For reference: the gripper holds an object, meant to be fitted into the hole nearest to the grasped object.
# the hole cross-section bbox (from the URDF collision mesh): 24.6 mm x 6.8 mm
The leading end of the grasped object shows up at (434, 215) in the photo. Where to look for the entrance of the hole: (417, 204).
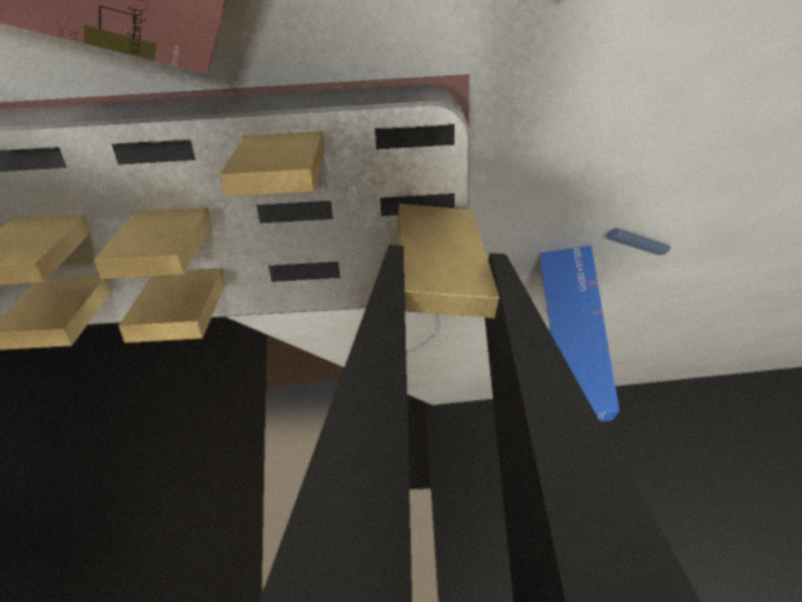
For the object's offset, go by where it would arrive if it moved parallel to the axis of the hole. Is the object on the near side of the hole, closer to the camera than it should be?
No
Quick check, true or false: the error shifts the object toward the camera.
False
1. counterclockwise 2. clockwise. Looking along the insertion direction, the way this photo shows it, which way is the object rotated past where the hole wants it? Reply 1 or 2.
2
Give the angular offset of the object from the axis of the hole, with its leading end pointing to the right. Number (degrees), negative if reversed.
0.0
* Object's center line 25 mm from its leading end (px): (440, 251)
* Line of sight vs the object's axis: 24.9°
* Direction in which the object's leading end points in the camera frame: [-0.03, -0.54, 0.84]
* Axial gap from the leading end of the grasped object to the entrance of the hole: 2.7 mm
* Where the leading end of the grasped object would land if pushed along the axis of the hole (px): (434, 212)
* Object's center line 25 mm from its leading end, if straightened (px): (440, 251)
